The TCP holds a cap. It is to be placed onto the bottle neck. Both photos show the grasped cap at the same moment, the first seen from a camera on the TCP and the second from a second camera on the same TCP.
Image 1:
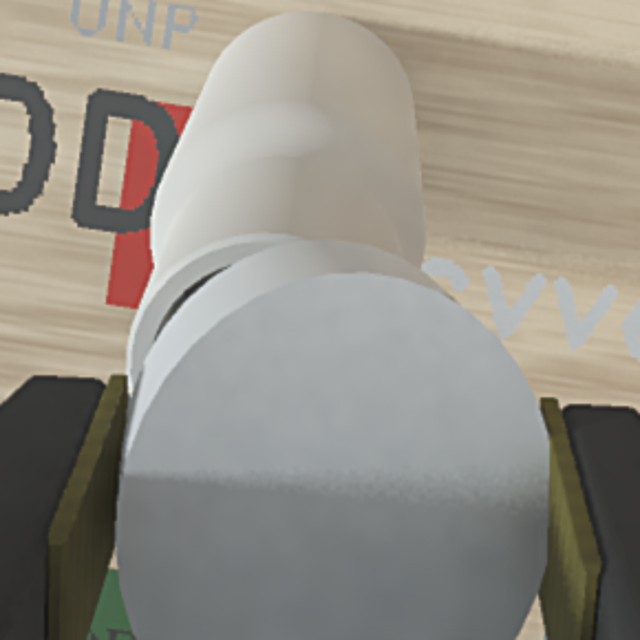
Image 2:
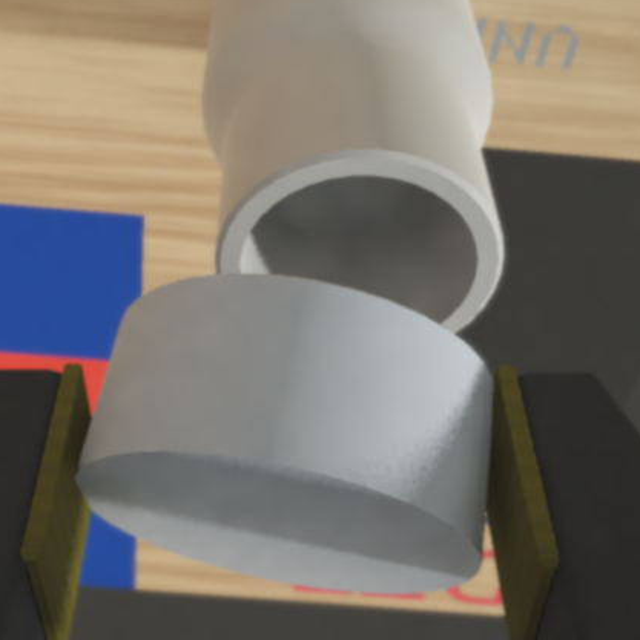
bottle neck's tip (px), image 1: (266, 370)
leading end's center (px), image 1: (316, 437)
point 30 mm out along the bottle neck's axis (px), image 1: (225, 619)
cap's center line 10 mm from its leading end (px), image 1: (333, 481)
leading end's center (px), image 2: (303, 368)
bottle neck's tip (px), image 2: (358, 269)
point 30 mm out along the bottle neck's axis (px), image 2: (379, 536)
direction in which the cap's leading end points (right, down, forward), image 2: [0.20, -0.82, 0.54]
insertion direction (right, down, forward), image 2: [0.03, -0.62, 0.78]
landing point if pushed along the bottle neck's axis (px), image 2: (301, 280)
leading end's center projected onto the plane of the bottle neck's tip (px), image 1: (322, 359)

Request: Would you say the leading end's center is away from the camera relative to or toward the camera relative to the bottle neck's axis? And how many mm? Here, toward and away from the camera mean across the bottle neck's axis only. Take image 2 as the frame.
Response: away, 1.1 mm

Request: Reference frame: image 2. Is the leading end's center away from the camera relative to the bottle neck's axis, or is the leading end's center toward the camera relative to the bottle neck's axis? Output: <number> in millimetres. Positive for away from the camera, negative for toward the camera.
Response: +1.1

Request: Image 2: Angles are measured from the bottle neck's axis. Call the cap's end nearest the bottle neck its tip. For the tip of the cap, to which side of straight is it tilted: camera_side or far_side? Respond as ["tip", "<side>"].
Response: ["tip", "camera_side"]

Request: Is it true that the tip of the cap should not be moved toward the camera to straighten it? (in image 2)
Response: Yes

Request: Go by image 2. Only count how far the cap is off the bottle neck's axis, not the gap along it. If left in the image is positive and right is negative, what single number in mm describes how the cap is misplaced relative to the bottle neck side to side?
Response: +5.6 mm

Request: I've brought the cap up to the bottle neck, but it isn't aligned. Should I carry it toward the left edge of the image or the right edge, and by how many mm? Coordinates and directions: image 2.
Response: The right edge, 5.6 mm

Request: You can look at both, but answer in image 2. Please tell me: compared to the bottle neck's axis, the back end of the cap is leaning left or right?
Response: left
